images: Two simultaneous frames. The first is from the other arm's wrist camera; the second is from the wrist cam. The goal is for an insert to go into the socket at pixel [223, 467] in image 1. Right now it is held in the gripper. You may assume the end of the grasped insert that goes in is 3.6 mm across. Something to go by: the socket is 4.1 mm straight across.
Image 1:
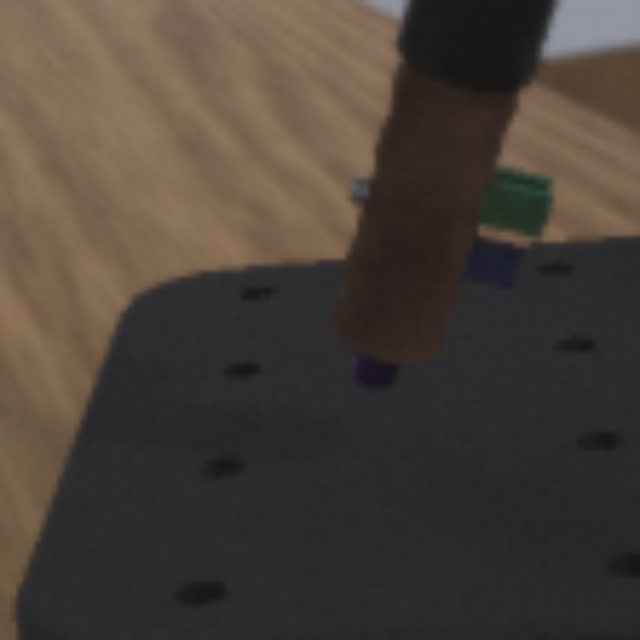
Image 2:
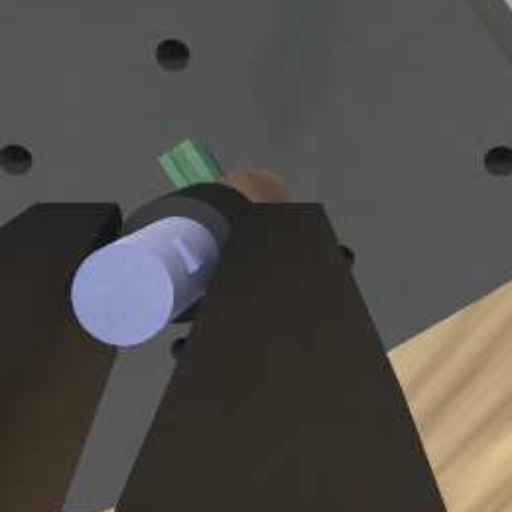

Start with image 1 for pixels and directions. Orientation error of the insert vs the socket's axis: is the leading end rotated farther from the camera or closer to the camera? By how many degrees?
farther, 13°
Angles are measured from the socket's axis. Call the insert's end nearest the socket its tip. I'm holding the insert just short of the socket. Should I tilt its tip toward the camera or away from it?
Toward the camera.
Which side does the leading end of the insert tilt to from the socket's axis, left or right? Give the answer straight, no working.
left
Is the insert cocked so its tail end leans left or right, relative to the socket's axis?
right
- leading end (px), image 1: (373, 378)
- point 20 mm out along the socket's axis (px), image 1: (197, 247)
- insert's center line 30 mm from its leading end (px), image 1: (465, 57)
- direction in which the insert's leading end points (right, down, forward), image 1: [-0.20, 0.78, 0.59]
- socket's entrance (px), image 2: (338, 259)
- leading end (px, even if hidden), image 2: (258, 207)
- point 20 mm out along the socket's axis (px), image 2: (322, 348)
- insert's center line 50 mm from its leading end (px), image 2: (159, 271)
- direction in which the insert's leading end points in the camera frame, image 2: [0.01, -0.05, 1.00]
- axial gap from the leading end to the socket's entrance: 7.0 mm
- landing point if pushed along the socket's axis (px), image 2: (266, 180)
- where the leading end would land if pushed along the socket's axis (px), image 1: (379, 453)
